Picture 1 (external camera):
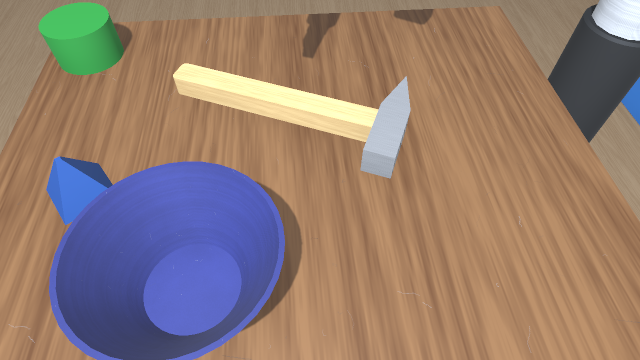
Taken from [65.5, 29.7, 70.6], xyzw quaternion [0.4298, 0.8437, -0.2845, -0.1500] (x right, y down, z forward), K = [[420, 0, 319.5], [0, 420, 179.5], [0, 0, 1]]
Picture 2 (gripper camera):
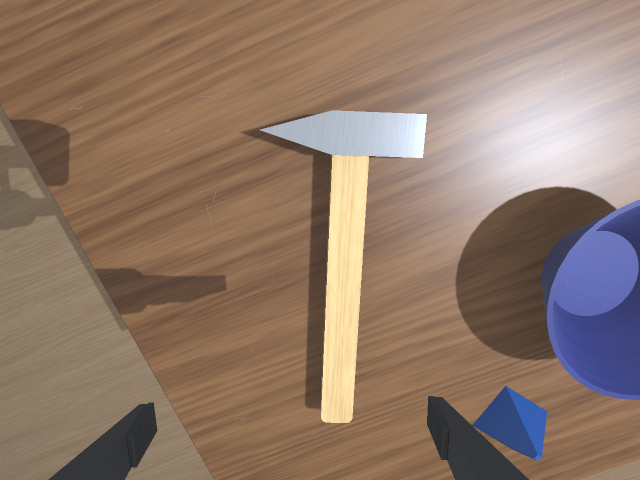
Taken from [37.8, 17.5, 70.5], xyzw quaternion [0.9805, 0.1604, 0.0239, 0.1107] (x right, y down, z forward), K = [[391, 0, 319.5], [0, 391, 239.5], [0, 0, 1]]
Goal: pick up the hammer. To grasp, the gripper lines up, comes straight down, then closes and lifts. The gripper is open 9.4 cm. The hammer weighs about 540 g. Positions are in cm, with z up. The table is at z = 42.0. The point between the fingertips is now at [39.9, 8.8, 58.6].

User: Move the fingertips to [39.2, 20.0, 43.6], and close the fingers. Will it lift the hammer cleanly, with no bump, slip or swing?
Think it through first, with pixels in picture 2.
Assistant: Open fingertips: [274, 121] and [417, 118]
Their height above the table: 1.6 cm
Way in: a finger hits the hammer at [421, 125].
Answer: No

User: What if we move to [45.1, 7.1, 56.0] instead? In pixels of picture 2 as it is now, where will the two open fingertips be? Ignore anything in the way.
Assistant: [290, 441] and [508, 436]

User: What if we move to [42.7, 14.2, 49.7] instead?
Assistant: [294, 240] and [467, 237]
